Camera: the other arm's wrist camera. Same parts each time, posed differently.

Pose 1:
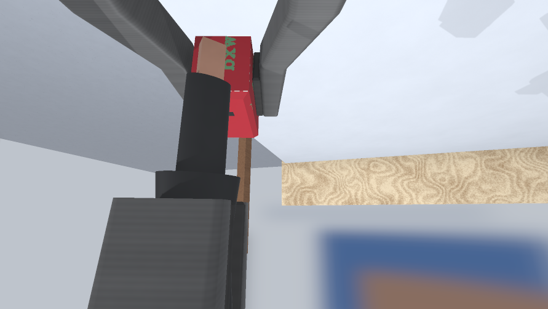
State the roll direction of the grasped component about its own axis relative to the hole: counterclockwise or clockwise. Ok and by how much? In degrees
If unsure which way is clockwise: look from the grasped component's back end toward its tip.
clockwise, 32°
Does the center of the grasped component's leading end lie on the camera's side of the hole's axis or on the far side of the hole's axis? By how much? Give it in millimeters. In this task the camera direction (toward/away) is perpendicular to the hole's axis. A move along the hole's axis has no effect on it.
camera's side, 25.8 mm
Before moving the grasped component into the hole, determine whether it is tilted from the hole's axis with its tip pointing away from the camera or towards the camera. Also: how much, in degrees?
towards, 2°
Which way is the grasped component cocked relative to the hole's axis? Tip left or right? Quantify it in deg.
0°
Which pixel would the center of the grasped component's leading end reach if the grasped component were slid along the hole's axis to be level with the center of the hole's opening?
(212, 43)
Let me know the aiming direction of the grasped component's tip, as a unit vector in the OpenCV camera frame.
[0.02, -0.97, 0.23]

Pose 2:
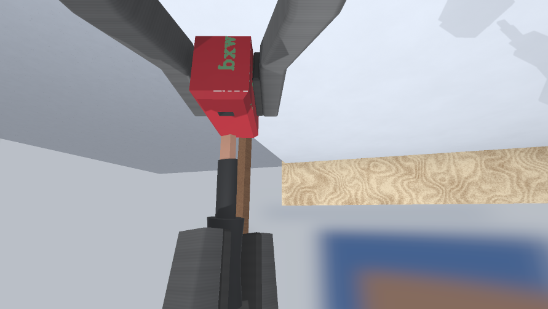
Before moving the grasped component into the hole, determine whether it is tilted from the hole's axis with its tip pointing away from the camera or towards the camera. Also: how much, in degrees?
towards, 5°
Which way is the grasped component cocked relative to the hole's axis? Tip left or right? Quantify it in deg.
left, 1°
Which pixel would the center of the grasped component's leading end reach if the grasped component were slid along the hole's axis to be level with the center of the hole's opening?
(229, 114)
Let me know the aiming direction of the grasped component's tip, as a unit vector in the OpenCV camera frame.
[0.00, -0.98, 0.18]

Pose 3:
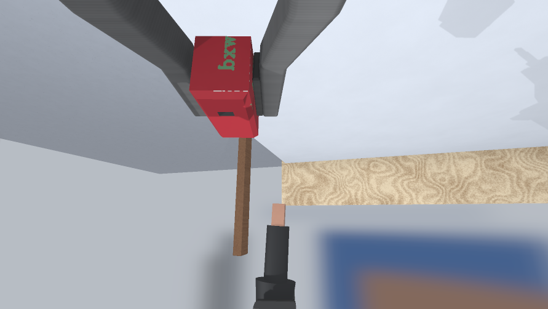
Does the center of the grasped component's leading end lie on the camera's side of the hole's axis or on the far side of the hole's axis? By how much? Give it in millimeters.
far side, 12.0 mm
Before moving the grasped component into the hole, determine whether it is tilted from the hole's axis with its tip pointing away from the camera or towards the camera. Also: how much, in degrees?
0°
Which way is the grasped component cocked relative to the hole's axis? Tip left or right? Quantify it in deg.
right, 3°
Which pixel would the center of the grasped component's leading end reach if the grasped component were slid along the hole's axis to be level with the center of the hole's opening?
(279, 132)
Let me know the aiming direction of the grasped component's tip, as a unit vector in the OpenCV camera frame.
[0.05, -0.96, 0.26]

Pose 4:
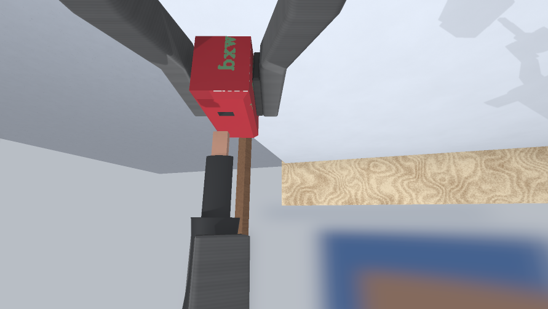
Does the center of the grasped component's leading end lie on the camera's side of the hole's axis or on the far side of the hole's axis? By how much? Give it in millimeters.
camera's side, 1.8 mm
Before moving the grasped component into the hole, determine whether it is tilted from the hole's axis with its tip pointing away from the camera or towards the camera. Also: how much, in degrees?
0°
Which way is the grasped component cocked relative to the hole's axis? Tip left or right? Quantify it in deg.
0°
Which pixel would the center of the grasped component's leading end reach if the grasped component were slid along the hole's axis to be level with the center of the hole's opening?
(223, 110)
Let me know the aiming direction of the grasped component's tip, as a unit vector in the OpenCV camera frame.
[0.00, -0.97, 0.26]
